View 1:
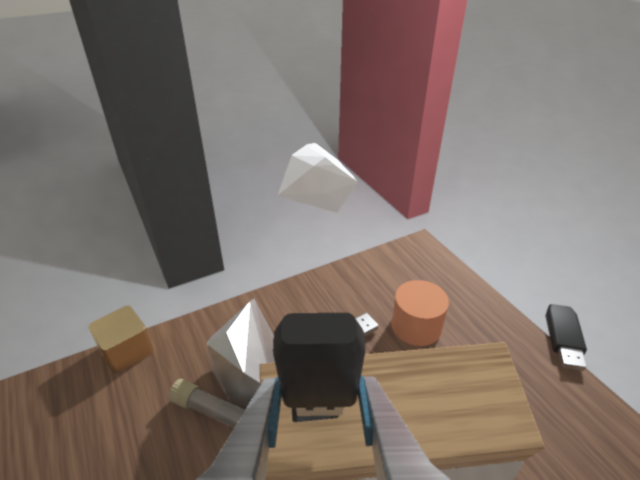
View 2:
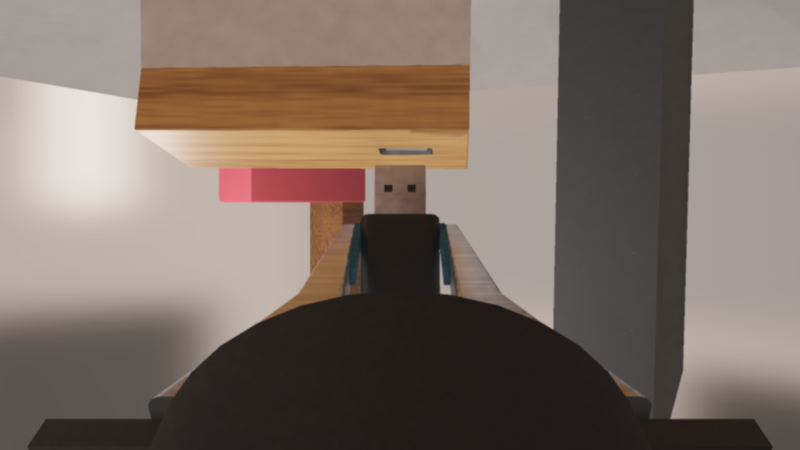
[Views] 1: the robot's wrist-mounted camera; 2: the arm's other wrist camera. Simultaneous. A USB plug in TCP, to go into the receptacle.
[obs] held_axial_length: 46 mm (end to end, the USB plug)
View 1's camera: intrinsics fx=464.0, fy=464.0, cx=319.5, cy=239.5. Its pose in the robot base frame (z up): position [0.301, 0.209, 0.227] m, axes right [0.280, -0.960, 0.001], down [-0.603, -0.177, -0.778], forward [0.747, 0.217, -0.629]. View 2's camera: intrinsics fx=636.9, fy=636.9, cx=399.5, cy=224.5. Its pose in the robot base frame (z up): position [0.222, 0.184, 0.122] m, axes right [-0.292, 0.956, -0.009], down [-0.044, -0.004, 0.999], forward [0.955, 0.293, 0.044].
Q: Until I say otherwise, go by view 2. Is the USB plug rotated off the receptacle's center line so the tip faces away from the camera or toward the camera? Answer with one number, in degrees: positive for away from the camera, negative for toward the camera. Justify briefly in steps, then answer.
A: If it were straight, the USB plug would be seen about 74° from end-on
It's seen about 74° from end-on
Its rear end leans 74 - 74 = 0°
So: 0
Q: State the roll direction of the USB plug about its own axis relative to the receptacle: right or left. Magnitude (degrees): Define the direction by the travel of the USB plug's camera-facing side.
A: 5° right
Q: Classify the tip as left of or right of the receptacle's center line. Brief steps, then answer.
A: Tip at [400, 167], receptacle at [405, 151]
Gap along the axis ≈ 4.0 mm
Pushed straight in, it lands at [400, 150]
Its miss has a component of 5.3 px left
Scale that way ≈ 4.22 px/mm
Offset = 5.3 / 4.22 = 1.3 mm
So: Left
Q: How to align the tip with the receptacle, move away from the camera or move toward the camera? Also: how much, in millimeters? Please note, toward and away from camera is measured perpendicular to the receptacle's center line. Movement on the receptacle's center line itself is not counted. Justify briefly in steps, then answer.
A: View 2: tip at [400, 167], receptacle at [405, 151]
View 1: tip at [320, 407], receptacle at [314, 410]
Let g be the gap along the axis, d the offset away from view 2's camera, and s the offset to the right in view 2
s ≈ -1.3 mm
In view 2 it looks 3.7 mm out along the axis: 0.95 g + 0.3 d = 3.7
In view 1 it looks 0.9 mm out along the axis: 0.3 g + 0.95 d - 0.06 s = 0.9
Solving: g = 4.0 mm, d = -0.4 mm
So: 0.4 mm away
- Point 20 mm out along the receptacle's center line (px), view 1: [316, 383]
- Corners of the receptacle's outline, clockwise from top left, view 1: [291, 403], [336, 398], [339, 418], [292, 422]
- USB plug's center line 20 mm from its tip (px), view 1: [319, 379]
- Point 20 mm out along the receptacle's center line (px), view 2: [403, 234]
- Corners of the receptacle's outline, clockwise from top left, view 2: [377, 148], [432, 148], [433, 154], [380, 154]
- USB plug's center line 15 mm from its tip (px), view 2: [400, 229]
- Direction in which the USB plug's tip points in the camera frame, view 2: [0.00, -0.98, 0.20]
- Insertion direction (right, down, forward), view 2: [0.03, -0.98, 0.19]
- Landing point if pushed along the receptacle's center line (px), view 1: [319, 411]
